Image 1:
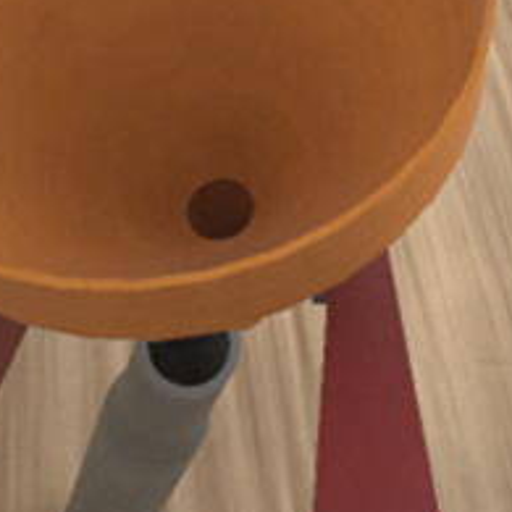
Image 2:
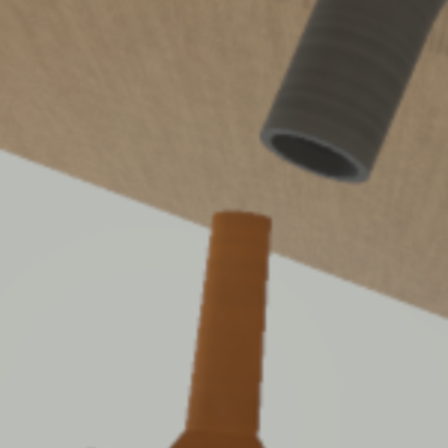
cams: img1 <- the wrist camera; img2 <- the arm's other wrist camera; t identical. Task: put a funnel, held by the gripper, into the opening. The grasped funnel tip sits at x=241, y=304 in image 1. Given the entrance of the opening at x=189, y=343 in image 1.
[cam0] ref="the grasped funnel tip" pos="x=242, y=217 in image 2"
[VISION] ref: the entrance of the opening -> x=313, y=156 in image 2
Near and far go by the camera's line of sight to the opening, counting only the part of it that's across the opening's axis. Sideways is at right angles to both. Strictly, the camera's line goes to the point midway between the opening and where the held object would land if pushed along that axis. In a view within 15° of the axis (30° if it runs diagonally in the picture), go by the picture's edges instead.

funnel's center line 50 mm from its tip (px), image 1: x=203, y=133
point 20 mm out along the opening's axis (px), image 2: x=259, y=285
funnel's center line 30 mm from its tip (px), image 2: x=222, y=425
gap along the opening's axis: 11.5 mm
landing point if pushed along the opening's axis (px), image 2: x=272, y=144
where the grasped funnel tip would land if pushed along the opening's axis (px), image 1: x=227, y=331

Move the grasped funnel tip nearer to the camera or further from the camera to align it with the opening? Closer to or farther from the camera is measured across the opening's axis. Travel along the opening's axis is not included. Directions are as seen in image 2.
nearer

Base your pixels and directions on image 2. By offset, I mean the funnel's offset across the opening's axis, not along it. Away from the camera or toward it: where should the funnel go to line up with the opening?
Toward it

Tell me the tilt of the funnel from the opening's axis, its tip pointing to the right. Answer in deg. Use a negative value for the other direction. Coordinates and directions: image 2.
-17

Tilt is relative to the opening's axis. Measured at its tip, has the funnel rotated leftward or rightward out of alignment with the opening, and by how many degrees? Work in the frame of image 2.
Leftward, 17°
